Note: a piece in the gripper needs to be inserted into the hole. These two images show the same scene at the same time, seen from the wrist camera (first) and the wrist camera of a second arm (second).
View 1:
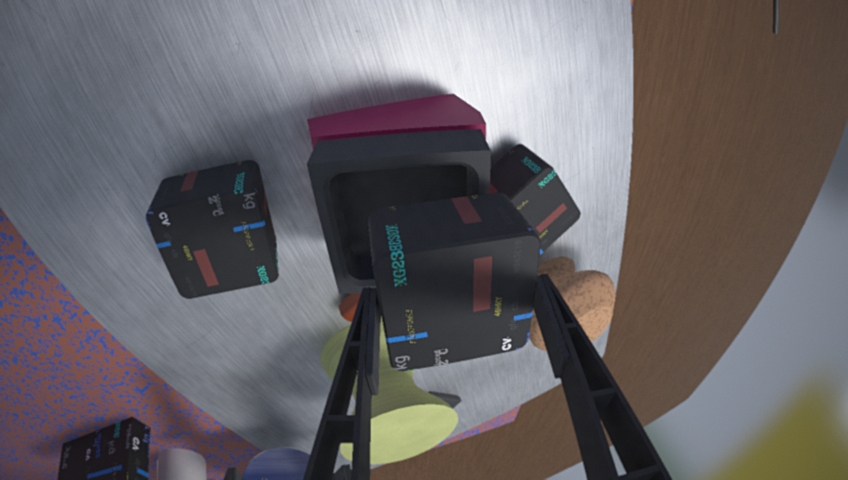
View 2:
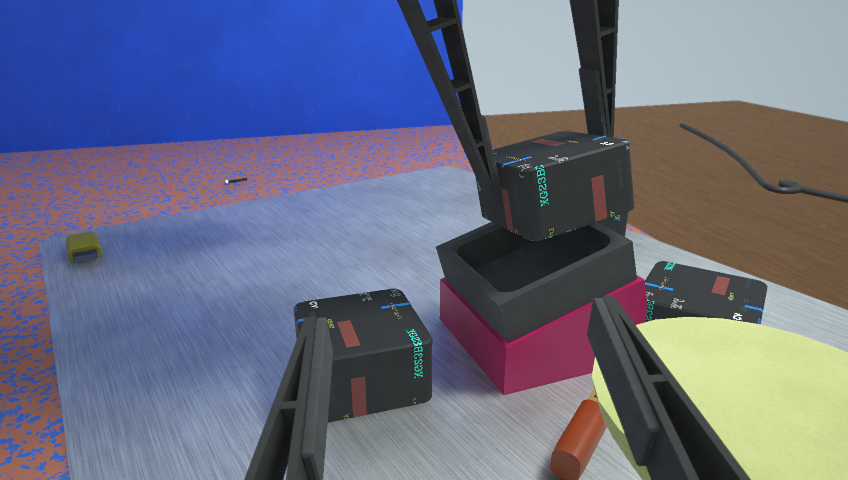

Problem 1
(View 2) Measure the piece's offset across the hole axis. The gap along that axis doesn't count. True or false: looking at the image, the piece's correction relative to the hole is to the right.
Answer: False
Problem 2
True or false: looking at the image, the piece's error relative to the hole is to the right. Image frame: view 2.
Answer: True
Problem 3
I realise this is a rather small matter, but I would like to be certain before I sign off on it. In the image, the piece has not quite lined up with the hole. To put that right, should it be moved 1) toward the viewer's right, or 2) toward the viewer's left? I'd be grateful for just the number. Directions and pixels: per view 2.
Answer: 2
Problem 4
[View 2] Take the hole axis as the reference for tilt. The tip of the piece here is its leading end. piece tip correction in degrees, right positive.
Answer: 4
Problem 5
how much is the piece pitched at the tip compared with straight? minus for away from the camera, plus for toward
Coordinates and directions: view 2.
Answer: +9°
